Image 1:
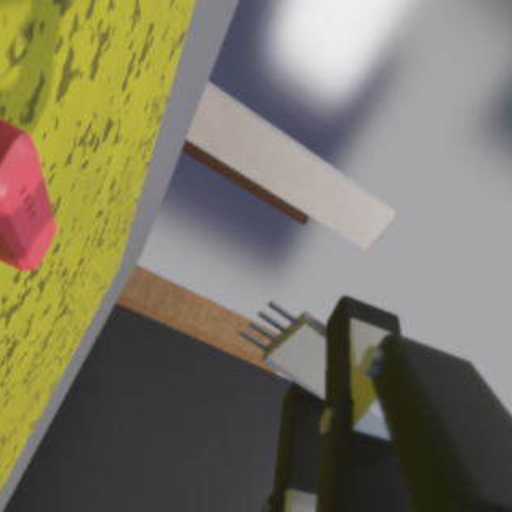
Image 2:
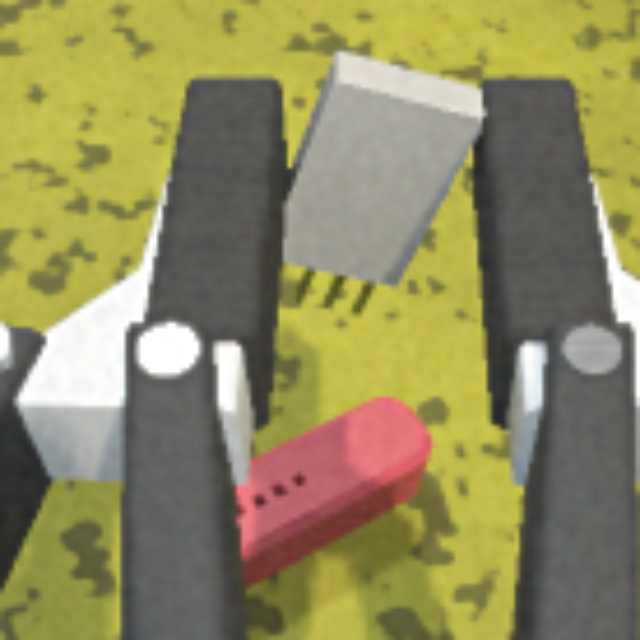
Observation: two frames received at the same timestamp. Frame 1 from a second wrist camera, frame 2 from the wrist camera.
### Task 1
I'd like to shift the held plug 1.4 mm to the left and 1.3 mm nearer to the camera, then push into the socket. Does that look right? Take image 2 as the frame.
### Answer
No. Tilt the held plug's rear end 9.8° to the left, pivoting on its tip. Roll it 35.6° anticlockwise, as seen from its rear end. Then make that move, and push it straight in.

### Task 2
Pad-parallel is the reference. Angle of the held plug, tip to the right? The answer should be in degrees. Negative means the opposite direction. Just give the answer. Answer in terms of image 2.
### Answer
-18.8
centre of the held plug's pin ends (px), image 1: (254, 317)
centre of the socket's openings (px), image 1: (28, 204)
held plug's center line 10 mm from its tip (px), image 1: (290, 341)
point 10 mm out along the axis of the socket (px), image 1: (89, 233)
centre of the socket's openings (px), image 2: (269, 495)
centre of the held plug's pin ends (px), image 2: (312, 302)
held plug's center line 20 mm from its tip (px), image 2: (366, 182)
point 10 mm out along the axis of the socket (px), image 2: (274, 460)
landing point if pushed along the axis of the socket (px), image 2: (280, 489)
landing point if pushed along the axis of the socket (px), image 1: (30, 208)
